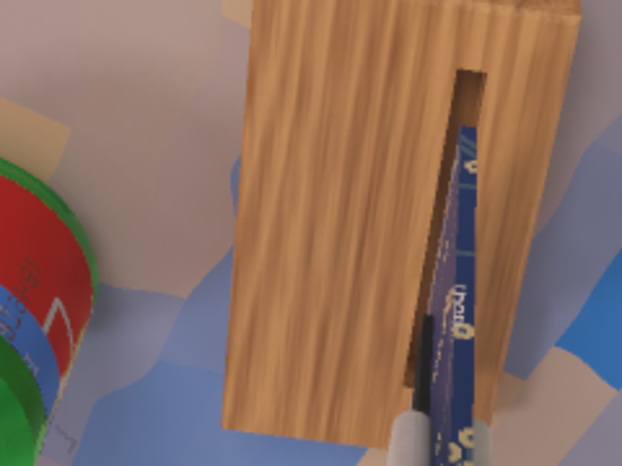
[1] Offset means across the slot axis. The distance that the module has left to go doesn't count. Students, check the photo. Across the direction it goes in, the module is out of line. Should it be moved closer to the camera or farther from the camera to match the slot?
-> Closer

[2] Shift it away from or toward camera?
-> Toward
